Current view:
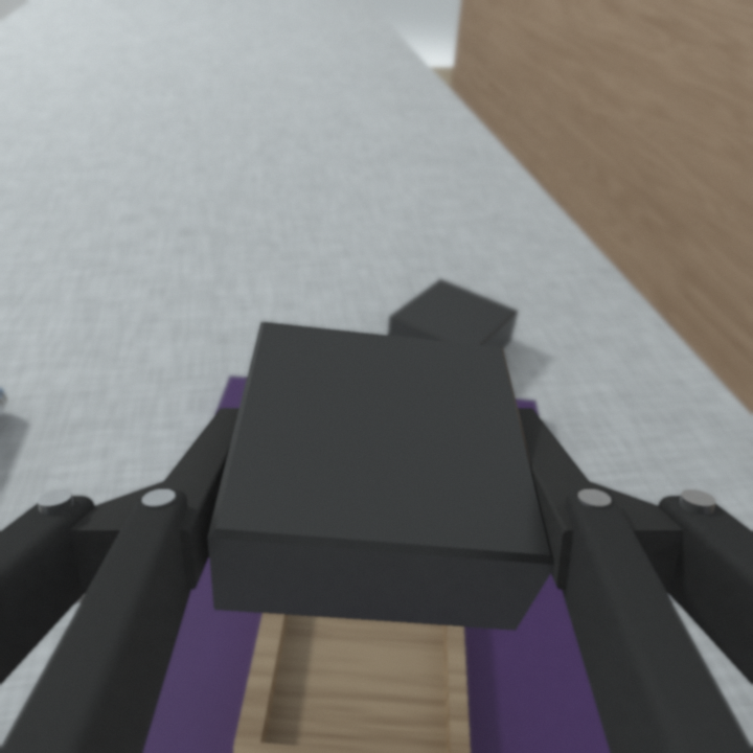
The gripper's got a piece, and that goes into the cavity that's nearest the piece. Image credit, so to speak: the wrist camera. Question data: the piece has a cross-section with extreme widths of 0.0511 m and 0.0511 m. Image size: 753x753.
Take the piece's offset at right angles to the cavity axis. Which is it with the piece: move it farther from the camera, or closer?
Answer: Move it farther from the camera, 9 mm.
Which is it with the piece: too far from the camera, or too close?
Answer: Too close to the camera, 9 mm.
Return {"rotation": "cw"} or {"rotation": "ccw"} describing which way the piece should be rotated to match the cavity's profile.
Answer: {"rotation": "cw"}
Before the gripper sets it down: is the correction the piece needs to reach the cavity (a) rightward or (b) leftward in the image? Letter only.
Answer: a
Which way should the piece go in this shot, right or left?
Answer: It should go right.
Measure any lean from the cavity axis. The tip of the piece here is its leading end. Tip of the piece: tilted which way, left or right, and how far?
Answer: 5° to the left
